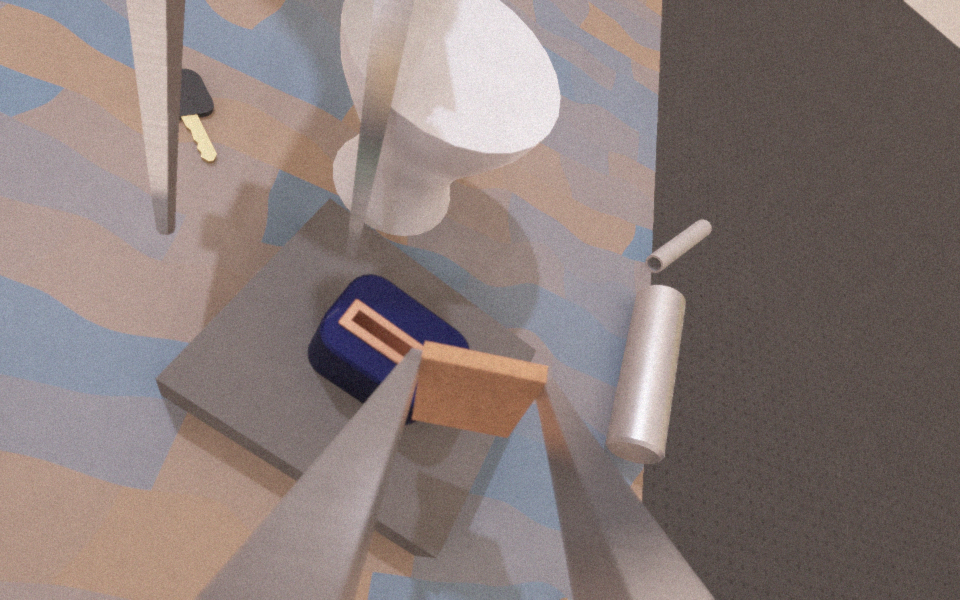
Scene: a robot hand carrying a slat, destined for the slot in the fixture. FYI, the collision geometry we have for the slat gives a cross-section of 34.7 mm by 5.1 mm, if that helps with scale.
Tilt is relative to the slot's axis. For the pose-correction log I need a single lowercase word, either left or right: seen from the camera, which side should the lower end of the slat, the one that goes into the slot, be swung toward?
left
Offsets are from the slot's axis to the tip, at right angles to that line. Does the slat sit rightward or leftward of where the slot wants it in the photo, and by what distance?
Rightward, 25 mm
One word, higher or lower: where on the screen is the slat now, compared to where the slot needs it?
lower
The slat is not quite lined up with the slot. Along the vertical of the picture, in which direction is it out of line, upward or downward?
Downward
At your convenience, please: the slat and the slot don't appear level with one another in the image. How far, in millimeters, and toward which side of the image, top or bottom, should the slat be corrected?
Toward the top, 29 mm
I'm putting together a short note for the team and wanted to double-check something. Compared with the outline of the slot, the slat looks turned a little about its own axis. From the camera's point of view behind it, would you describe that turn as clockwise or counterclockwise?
Counterclockwise
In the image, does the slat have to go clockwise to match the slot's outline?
Yes.
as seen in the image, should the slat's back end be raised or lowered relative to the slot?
it should be lowered.
